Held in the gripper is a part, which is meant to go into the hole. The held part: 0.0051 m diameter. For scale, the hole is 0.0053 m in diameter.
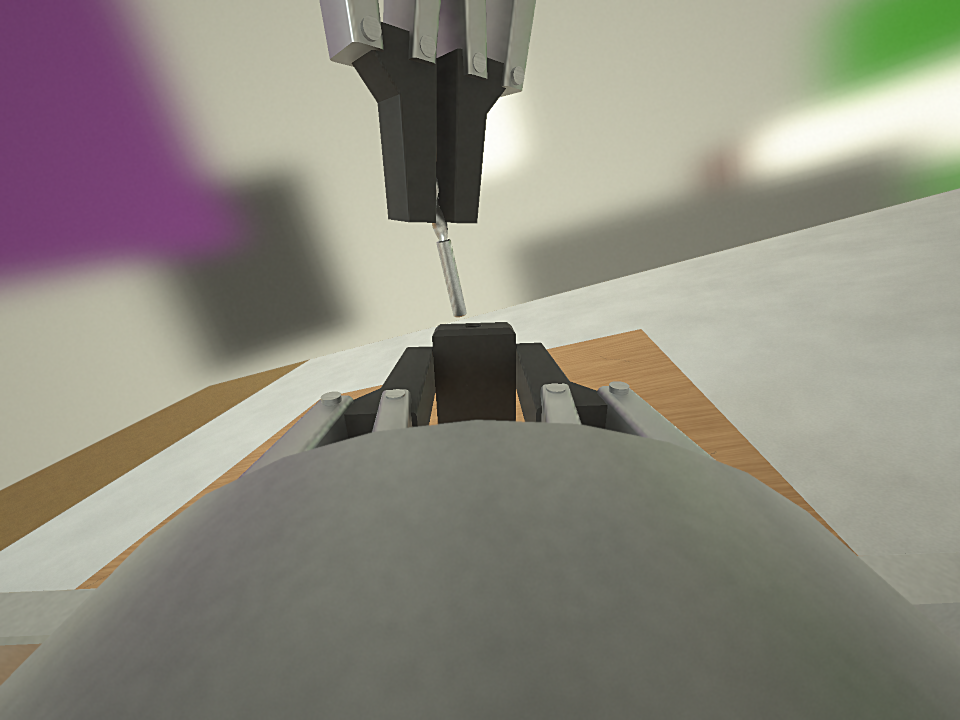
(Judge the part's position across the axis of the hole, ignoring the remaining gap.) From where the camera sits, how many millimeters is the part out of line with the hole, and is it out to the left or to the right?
4.2 mm, to the left

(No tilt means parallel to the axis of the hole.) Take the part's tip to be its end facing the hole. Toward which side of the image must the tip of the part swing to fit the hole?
Left

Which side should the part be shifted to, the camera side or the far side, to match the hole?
The camera side, 9.8 mm.

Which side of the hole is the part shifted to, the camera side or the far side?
The far side, 9.8 mm.

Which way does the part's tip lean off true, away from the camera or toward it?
Away

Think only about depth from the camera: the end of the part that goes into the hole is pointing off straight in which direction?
Away from the camera
